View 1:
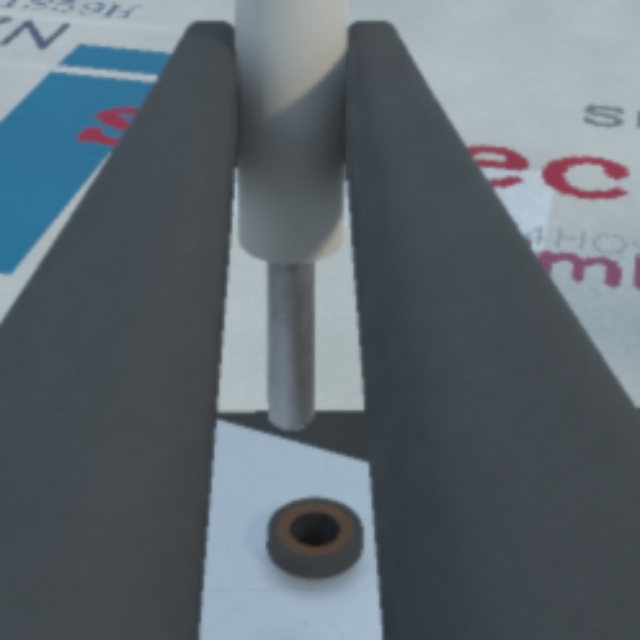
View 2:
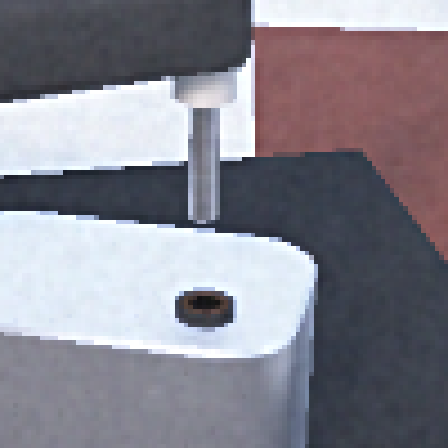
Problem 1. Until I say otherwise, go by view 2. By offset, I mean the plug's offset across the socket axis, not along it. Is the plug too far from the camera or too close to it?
Too far from the camera, by 2 mm.
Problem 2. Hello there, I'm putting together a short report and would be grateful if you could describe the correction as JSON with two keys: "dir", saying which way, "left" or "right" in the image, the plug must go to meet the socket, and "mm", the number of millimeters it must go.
{"dir": "right", "mm": 1}
